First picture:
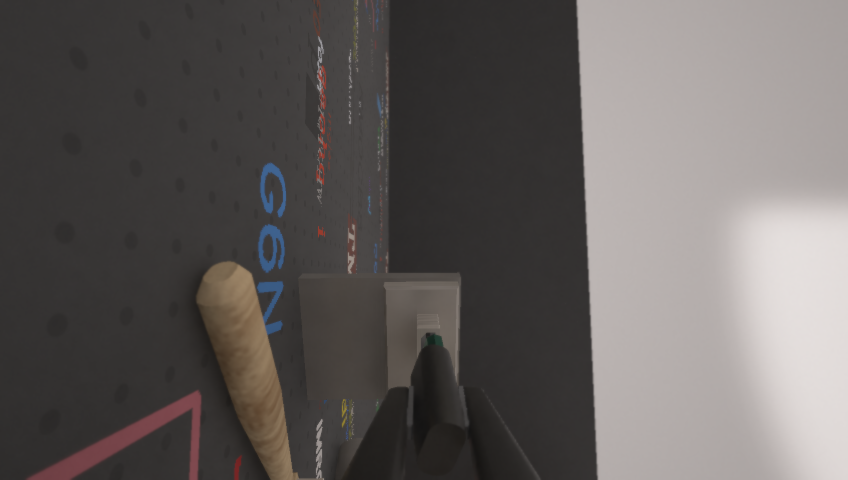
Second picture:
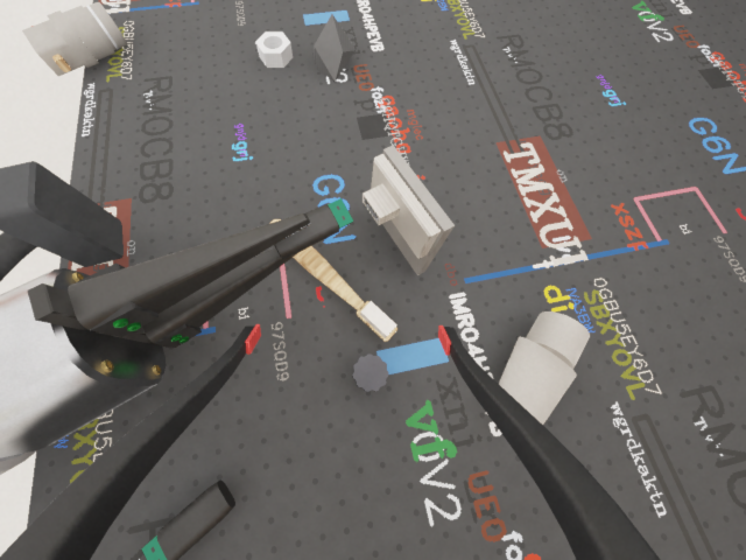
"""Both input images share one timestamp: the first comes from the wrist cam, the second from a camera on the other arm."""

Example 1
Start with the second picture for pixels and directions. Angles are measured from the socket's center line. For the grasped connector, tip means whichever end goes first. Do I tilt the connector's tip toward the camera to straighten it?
Yes.

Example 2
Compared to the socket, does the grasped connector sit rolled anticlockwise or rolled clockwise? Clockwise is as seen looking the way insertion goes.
Clockwise

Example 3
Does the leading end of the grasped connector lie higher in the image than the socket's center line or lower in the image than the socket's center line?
Higher

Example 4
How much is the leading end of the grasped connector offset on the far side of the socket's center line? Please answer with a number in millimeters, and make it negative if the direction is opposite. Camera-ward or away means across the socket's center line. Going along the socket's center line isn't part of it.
3.0

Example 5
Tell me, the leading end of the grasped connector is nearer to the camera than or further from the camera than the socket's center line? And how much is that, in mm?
Further, 3.0 mm

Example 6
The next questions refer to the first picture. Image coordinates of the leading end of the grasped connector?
(428,351)

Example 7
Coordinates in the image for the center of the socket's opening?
(428,350)

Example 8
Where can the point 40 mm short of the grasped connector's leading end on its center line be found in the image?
(440,440)

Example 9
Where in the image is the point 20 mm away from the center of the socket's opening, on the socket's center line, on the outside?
(429,382)

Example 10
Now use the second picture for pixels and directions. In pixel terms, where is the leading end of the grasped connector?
(346,210)

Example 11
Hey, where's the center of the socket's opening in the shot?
(370,209)

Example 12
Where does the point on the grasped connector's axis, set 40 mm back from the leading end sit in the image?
(280,243)

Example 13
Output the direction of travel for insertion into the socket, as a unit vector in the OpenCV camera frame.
[0.86, -0.47, 0.20]

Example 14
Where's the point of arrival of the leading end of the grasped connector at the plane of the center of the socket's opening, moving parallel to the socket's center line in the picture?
(365,201)

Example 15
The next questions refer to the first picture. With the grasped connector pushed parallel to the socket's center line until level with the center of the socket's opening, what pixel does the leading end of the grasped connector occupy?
(427,335)
